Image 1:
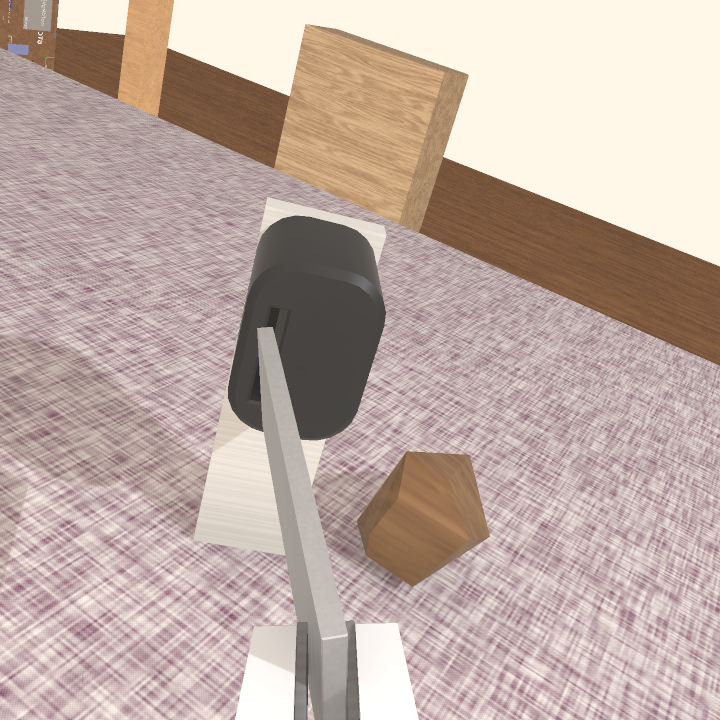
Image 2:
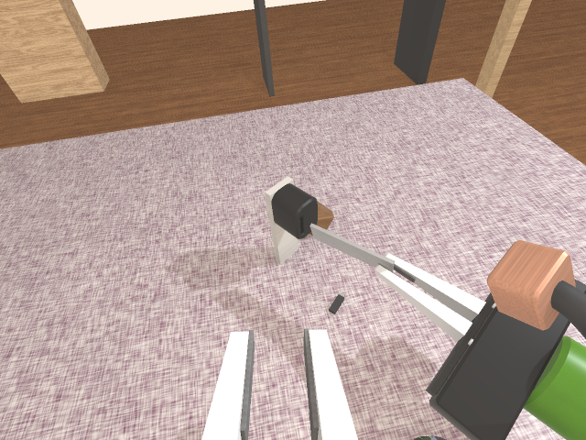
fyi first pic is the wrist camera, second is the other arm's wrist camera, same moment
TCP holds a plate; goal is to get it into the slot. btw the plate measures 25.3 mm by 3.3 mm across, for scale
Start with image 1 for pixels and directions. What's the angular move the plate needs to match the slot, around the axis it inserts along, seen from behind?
14 degrees clockwise

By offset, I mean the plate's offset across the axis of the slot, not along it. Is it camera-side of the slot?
Yes.

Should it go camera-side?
No.

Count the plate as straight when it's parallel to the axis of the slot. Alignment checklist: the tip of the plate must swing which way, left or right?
right

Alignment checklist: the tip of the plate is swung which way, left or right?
left

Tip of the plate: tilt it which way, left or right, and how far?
9° to the right
